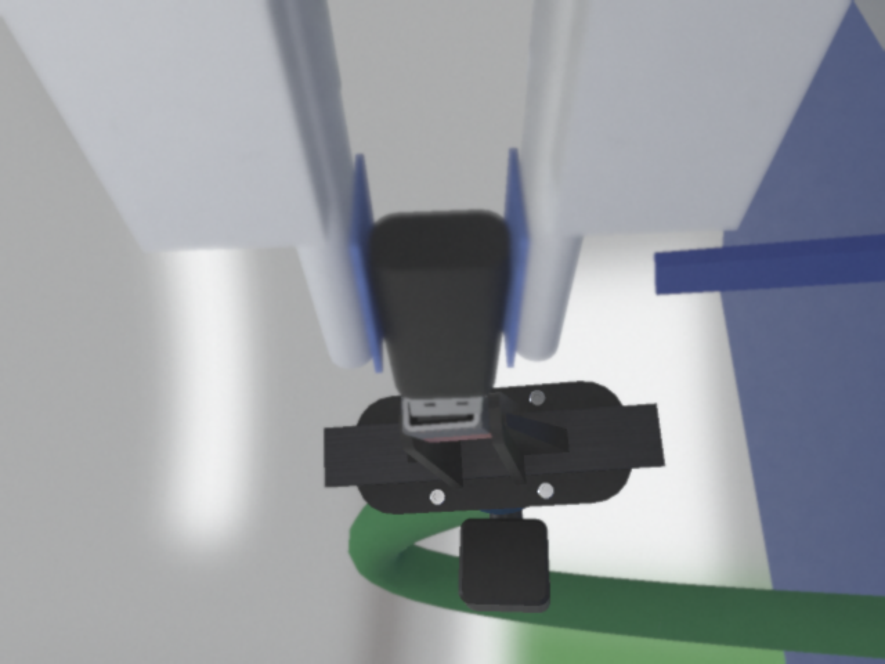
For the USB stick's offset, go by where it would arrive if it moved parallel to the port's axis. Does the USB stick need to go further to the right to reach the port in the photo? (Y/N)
N

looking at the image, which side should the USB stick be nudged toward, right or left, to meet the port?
left

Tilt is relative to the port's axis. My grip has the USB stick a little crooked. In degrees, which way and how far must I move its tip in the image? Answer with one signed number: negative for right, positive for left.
-10°

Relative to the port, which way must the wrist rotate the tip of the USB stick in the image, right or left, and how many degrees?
Right, 10 degrees

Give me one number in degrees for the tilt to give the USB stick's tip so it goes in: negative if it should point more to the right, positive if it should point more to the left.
-10°

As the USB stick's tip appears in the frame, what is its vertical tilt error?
Tip tilted down
